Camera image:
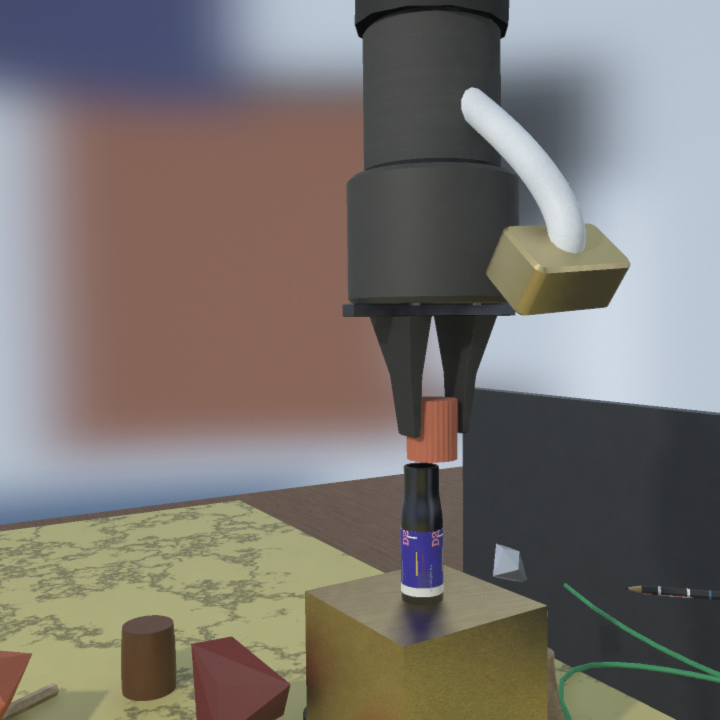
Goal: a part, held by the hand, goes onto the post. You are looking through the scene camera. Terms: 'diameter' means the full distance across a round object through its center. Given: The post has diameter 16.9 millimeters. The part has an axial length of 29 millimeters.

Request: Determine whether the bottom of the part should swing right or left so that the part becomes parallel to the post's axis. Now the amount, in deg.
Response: 0.0°
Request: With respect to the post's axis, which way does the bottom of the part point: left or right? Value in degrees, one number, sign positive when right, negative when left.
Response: 0.0
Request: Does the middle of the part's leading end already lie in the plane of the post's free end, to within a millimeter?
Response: No
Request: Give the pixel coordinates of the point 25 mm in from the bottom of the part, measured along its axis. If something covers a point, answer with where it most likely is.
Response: (431,407)
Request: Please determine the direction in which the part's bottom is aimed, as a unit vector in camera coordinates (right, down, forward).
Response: [0.01, 1.00, 0.04]
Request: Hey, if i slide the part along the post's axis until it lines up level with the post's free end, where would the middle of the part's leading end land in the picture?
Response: (432,463)
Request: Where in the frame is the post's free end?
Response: (421,465)
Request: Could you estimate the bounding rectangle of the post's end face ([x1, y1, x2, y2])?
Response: [403, 462, 438, 468]
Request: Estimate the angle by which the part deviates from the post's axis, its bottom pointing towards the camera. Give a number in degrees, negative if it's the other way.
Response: 0.0
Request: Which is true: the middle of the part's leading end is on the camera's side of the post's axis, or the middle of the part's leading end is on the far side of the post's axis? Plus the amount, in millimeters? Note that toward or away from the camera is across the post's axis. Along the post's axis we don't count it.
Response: Hard to tell from this view: probably between 3 mm to the camera's side and 8 mm to the far side. I'd look again from closer, or from another side.
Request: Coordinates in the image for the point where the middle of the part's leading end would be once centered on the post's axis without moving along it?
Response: (421,459)
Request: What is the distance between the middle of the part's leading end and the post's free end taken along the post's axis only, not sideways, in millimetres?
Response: 3 mm
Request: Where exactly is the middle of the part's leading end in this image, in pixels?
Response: (432,458)
